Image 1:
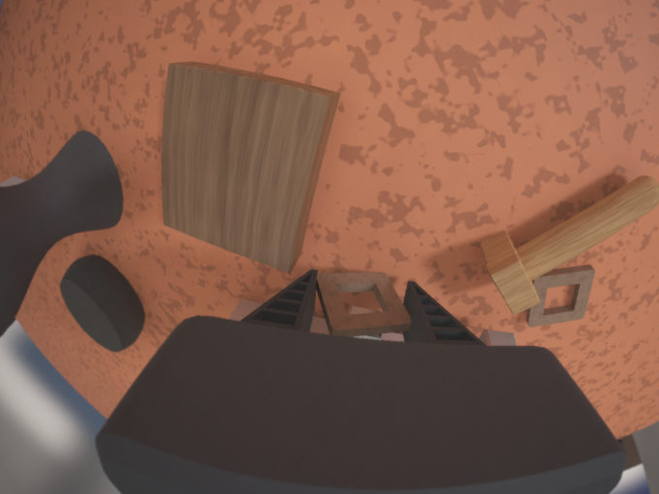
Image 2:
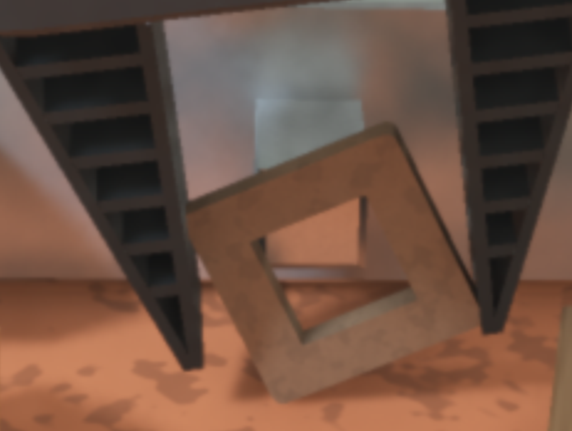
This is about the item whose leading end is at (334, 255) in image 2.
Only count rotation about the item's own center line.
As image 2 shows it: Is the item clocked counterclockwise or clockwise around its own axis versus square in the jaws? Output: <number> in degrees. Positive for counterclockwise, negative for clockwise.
18
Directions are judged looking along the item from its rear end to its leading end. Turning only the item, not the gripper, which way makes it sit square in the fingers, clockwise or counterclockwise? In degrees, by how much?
18° clockwise
